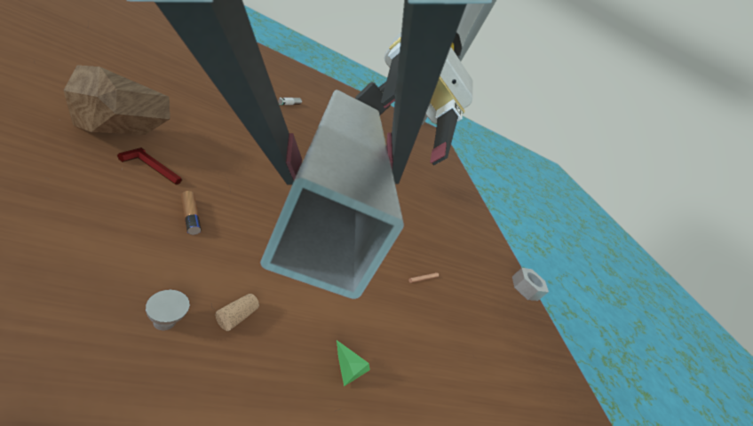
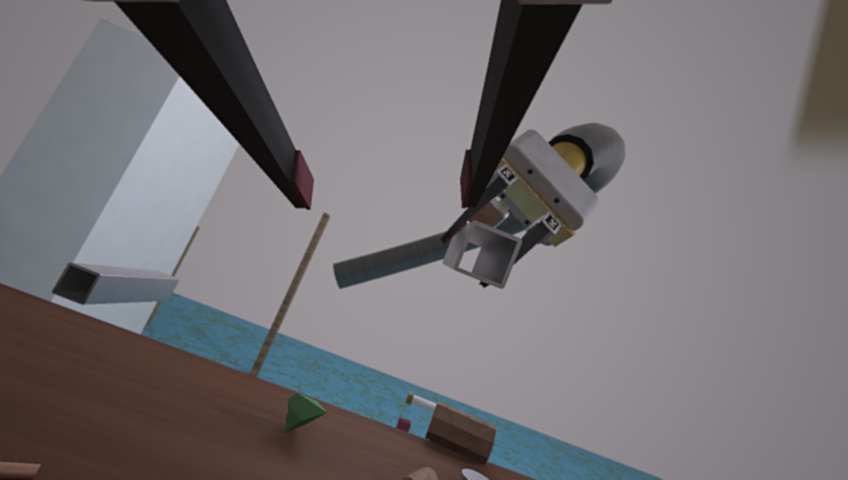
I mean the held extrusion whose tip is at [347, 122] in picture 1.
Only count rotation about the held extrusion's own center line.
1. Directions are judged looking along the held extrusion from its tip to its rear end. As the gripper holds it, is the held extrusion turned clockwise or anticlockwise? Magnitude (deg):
anticlockwise, 27°

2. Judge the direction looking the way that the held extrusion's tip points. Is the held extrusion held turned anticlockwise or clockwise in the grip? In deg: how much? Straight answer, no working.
clockwise, 27°

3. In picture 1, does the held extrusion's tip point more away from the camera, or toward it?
away

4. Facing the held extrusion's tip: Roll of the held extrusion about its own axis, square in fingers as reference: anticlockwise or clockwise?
anticlockwise
